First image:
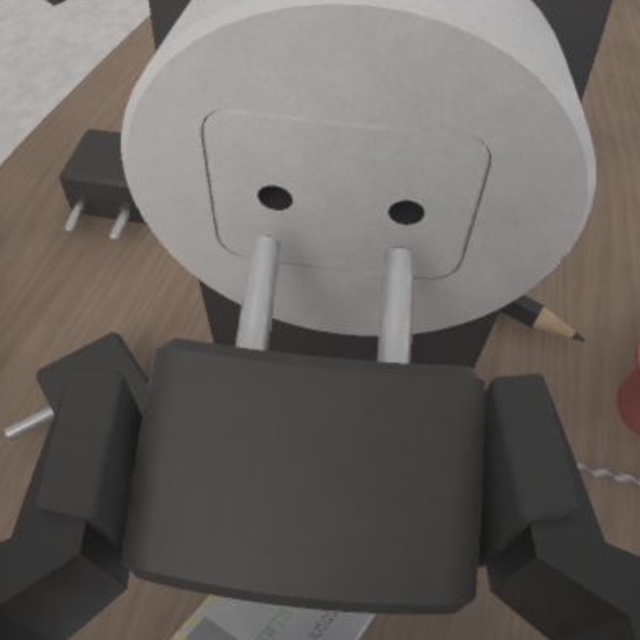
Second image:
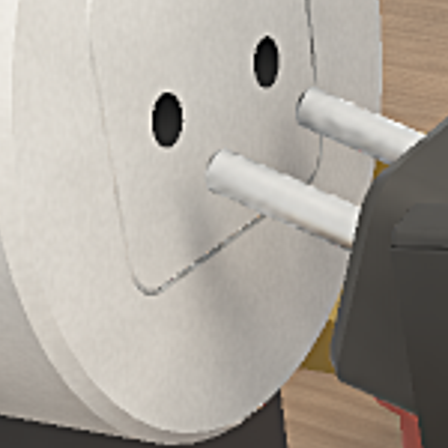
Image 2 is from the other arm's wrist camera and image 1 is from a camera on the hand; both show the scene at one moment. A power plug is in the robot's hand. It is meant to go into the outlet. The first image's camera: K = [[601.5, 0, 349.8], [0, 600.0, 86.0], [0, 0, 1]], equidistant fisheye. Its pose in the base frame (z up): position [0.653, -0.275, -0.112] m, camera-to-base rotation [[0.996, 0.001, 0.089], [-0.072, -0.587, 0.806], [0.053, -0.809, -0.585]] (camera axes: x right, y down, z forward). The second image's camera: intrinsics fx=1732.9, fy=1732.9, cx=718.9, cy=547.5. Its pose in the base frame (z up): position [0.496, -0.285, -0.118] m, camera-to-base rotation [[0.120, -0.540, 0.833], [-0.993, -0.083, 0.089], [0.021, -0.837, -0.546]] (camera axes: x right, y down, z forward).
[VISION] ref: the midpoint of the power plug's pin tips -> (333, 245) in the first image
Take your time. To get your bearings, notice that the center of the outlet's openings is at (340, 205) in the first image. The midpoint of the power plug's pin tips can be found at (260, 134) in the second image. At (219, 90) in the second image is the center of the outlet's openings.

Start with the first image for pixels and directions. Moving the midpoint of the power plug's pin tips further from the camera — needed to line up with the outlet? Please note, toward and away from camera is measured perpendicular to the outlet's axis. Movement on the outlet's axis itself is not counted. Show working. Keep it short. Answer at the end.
The first image: tip at (333, 245), outlet at (340, 205)
The second image: tip at (260, 134), outlet at (219, 90)
Let g be the gap along the axis, d the offset away from the first image's camera, and s the offset to the right in the first image
s ≈ 0.0 mm
In the first image it looks 5.8 mm out along the axis: 0.74 g + 0.68 d = 5.8
In the second image it looks 3.8 mm across the axis (down is positive): 0.95 d - 0.3 s = 3.8
Solving: g = 4.2 mm, d = 4.0 mm
Final answer: No
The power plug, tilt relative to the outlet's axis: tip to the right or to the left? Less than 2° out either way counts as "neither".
Left
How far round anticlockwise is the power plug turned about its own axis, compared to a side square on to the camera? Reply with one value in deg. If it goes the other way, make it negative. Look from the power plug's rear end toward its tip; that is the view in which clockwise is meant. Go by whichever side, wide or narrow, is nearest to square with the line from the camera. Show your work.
Across its tip, its midline runs from (253, 237) to (414, 251)
Square to the camera, that would run from (253, 236) to (414, 252)
So it's rolled about 2° anticlockwise
Final answer: 2
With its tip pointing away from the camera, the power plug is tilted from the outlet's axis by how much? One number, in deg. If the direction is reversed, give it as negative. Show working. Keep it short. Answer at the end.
If it were straight, the power plug would be seen about 51° from end-on
It's seen about 69° from end-on
Its rear end leans 69 - 51 = 18° further from the camera, so its tip points nearer to the camera
Final answer: -18
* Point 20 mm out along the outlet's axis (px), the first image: (321, 323)
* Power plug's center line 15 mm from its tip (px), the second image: (395, 193)
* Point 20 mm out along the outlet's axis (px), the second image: (401, 113)
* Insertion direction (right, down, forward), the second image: [-0.96, -0.18, 0.23]
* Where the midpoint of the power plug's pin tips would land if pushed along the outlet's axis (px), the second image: (223, 129)
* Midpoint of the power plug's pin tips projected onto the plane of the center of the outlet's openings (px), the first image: (337, 223)
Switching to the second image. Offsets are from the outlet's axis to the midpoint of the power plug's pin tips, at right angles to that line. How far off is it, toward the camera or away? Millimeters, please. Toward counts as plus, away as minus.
-1.2 mm
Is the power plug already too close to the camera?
No
